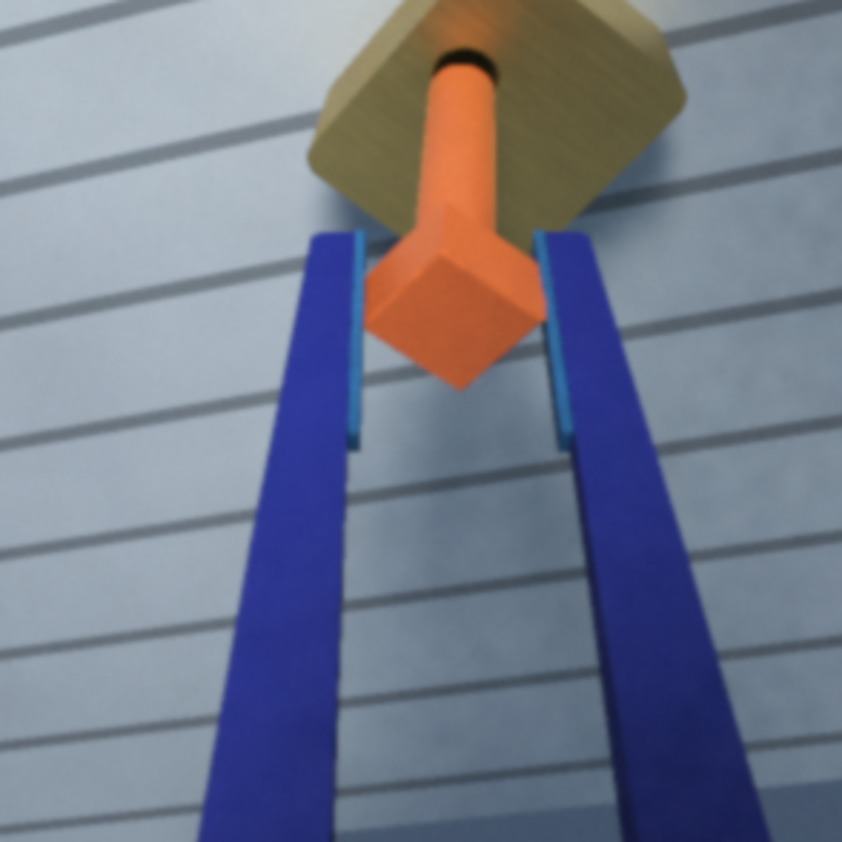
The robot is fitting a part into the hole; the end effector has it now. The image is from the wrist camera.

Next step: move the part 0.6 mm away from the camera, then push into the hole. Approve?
No. That move goes the wrong way. Swing the part's tail end 6 deg toward the camera, pivoting on its tip. Shift the part 0.6 mm toward the camera. Then slide it straight in.
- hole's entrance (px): (464, 80)
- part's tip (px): (461, 93)
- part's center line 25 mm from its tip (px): (458, 171)
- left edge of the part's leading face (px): (428, 92)
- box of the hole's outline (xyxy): [431, 49, 498, 110]
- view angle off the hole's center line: 24 deg
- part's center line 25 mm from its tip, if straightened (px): (458, 157)
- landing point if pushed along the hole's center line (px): (462, 83)
